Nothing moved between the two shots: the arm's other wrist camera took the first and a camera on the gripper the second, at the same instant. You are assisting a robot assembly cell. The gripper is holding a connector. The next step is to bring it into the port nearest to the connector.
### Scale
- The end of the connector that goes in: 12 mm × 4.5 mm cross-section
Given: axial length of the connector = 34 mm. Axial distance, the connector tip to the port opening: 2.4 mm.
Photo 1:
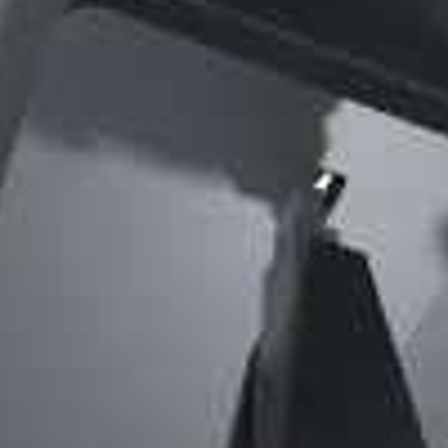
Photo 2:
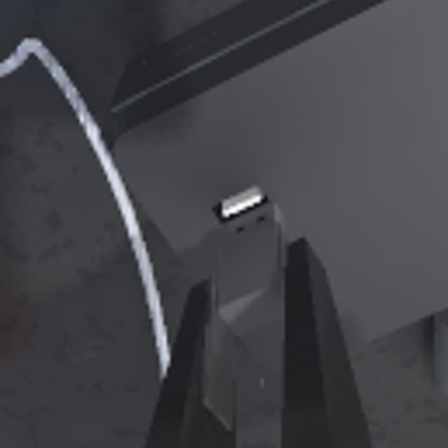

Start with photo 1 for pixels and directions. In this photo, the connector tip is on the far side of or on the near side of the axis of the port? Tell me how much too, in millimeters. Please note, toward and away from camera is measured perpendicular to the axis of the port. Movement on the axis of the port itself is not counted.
0 mm

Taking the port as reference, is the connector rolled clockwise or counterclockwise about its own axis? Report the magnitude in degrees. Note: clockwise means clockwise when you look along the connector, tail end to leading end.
0 degrees

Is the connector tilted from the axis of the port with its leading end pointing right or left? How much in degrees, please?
Left, 1 degree

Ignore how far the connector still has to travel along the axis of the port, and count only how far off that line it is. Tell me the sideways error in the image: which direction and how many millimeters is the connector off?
Left, 4 mm
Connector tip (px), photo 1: (298, 210)
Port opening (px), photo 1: (320, 201)
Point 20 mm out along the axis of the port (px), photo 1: (323, 268)
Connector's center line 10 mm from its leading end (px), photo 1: (299, 246)
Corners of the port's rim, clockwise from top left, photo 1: (321, 167), (349, 177), (320, 233), (293, 223)
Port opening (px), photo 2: (240, 205)
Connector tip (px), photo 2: (255, 218)
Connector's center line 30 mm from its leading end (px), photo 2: (259, 297)
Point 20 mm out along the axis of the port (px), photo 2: (238, 258)
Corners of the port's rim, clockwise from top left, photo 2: (210, 207), (259, 185), (270, 202), (221, 224)
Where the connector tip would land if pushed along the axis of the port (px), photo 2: (255, 212)
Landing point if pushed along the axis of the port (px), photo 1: (298, 203)
